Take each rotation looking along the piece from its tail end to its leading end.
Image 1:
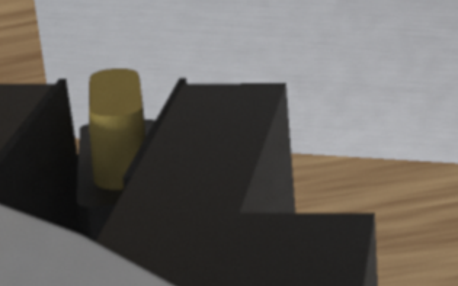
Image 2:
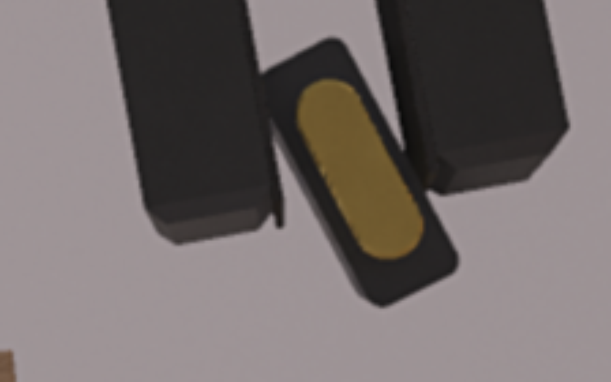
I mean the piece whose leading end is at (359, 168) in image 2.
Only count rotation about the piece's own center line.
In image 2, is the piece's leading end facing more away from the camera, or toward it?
toward

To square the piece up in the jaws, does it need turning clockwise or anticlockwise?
anticlockwise

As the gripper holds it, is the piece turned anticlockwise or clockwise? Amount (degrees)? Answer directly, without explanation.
17° clockwise
